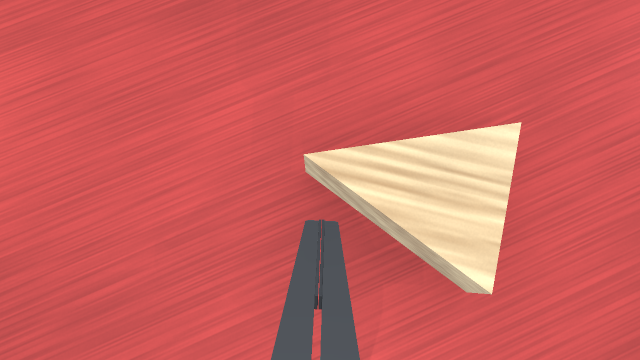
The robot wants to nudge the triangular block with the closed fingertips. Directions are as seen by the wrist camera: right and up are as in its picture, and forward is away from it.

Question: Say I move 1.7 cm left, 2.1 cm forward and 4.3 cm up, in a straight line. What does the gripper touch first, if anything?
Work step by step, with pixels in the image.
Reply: Path of the gripper's tip: (321, 225) to (278, 109)
Height above the table: 2.1 cm to 0.9 cm
After 2.2 cm, a finger hits the triangular block at (317, 169).
Answer: The triangular block

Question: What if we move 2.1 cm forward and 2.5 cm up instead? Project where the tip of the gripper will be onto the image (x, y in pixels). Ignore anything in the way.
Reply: (321, 156)
